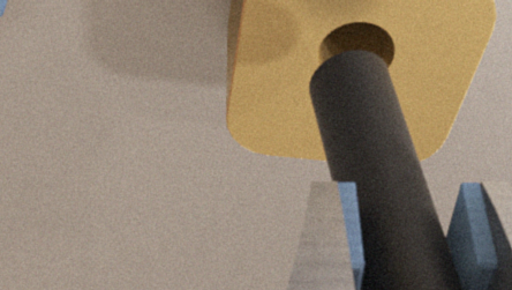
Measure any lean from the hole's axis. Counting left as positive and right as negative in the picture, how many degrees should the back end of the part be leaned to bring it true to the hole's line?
7°
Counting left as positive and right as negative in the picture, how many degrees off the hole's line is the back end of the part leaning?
-7°
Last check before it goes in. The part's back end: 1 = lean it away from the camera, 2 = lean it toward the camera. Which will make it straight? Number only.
2
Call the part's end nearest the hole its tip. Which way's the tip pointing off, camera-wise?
Toward the camera.
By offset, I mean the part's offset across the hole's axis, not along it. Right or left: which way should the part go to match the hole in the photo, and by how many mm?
Right, 2 mm
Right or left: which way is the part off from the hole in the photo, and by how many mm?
Left, 2 mm
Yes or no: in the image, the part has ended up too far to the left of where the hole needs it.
Yes
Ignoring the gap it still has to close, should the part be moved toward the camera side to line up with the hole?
No
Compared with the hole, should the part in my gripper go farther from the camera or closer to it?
It should go farther from the camera.
